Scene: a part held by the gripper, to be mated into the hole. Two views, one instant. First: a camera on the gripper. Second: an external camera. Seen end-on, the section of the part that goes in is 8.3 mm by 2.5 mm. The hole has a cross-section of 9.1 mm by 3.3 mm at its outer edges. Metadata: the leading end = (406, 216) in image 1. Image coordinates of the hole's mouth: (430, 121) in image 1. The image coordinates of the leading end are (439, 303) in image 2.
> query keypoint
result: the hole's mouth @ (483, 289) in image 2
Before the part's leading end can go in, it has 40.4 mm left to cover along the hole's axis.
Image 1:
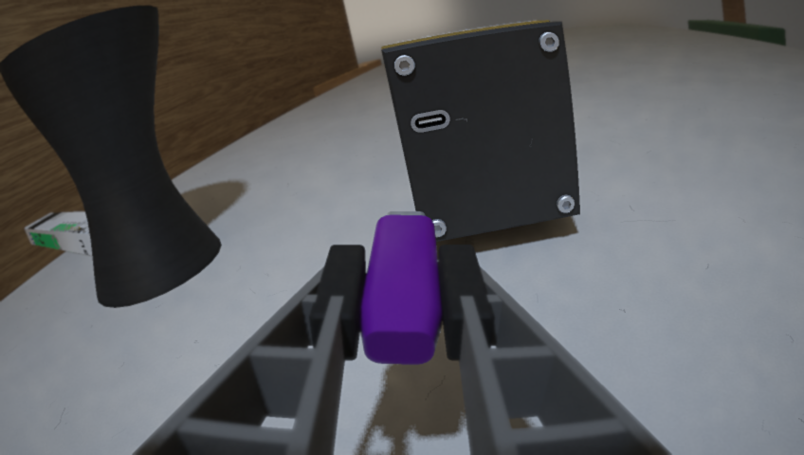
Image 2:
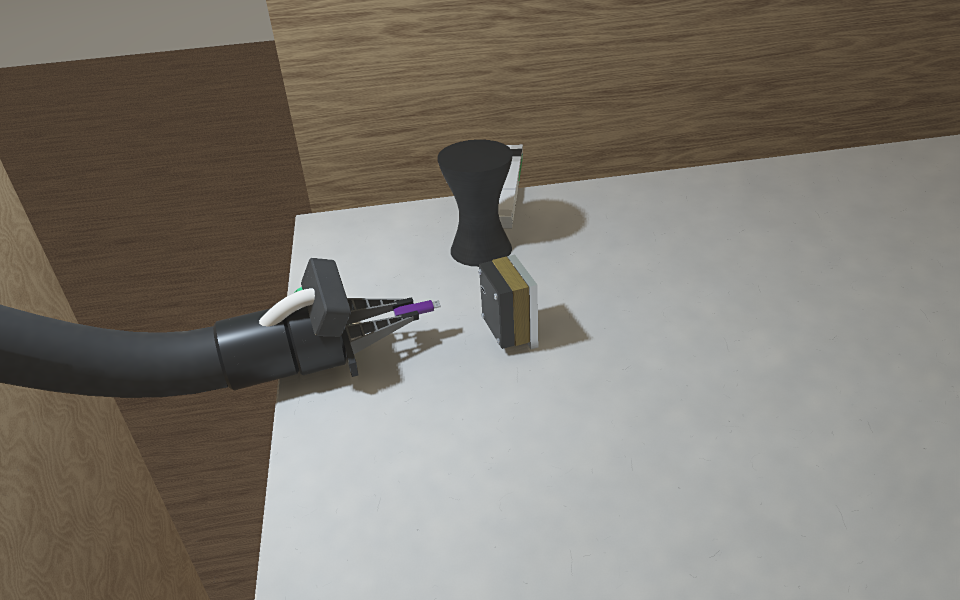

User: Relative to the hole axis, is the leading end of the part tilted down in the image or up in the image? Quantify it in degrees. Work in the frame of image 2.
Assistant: Down, 1 deg
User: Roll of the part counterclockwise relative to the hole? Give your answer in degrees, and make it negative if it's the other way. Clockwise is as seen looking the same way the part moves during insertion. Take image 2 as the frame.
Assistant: -12
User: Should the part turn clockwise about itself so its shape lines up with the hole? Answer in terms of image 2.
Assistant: No
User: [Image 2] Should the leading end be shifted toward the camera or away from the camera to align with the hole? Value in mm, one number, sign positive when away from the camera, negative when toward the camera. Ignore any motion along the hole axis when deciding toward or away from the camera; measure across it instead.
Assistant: -14
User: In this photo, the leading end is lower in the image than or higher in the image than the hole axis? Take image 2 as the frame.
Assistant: Lower
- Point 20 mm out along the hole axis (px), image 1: (435, 136)
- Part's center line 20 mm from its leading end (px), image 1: (403, 261)
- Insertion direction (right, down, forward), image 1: [0.00, -0.42, 0.91]
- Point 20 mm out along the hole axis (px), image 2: (462, 294)
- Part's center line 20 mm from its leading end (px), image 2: (419, 308)
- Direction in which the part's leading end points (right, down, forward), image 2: [0.95, -0.21, 0.22]
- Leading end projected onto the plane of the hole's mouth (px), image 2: (480, 293)
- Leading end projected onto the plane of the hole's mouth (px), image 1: (404, 162)
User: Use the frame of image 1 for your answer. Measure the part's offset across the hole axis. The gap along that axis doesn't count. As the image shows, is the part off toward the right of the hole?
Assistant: No
